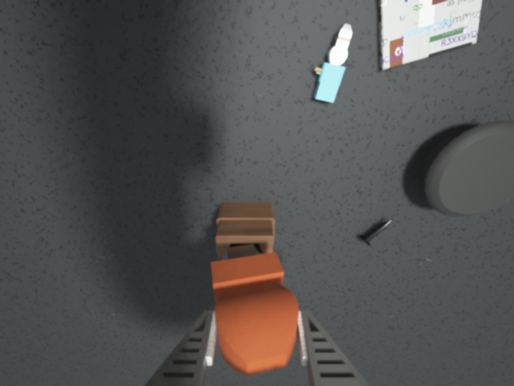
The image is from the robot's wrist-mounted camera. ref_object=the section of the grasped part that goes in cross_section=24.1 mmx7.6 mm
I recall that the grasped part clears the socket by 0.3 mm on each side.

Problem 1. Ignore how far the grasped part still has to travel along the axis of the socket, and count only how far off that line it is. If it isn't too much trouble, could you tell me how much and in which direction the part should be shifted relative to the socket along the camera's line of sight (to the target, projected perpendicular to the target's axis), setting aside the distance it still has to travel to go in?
2 mm away from the camera
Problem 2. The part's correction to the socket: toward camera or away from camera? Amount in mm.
Away from camera, 2 mm.
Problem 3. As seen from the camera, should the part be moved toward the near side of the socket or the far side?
far
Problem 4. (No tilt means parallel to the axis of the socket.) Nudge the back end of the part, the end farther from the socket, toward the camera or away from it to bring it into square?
Away from it
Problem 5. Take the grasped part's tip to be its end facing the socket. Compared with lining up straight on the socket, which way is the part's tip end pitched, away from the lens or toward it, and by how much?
Away from the lens, 2°
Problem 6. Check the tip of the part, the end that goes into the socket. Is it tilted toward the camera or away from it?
Away from it
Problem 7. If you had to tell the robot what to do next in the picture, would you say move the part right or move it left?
I'd say move it right.
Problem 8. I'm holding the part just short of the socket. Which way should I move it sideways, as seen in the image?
Right.
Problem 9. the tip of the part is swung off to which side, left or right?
left
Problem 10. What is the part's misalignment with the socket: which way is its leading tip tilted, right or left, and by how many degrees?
Left, 12 degrees
